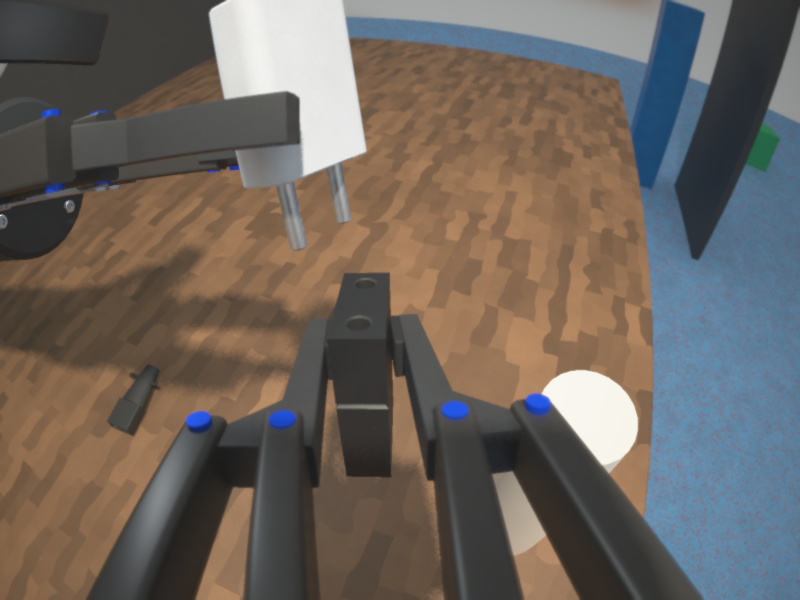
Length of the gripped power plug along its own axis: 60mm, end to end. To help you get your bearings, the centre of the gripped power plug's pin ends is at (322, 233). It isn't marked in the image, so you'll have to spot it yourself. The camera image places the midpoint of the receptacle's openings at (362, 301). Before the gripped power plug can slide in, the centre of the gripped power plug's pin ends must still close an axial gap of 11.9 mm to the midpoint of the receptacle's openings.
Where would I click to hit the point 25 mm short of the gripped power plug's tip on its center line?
(303, 140)
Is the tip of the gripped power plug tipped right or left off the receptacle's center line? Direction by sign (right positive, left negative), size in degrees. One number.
7
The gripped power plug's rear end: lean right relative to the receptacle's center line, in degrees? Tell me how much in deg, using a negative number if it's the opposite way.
-7
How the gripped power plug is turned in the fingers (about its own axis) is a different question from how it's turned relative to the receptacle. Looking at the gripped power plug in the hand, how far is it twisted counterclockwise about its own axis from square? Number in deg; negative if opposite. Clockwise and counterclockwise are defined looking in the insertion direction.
-23
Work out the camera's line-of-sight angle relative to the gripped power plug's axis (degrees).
73°
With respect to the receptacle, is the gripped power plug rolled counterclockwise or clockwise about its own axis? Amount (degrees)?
Clockwise, 29°
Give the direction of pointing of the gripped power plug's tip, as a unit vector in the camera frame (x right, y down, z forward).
[0.14, 0.87, 0.46]
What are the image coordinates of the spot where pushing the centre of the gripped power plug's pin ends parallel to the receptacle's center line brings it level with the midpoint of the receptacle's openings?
(326, 274)
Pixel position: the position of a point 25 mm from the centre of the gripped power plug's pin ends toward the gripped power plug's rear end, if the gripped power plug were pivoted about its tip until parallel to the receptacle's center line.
(315, 138)
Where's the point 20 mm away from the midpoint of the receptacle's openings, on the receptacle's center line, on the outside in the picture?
(357, 222)
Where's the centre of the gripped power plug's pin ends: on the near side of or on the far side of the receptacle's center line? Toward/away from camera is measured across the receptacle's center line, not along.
Far side
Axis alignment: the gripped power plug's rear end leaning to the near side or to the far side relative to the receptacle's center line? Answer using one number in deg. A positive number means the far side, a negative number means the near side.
3
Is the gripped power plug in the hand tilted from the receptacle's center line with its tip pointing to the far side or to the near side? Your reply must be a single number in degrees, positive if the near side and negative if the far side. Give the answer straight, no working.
3
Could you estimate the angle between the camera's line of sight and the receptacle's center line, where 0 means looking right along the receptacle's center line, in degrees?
60°
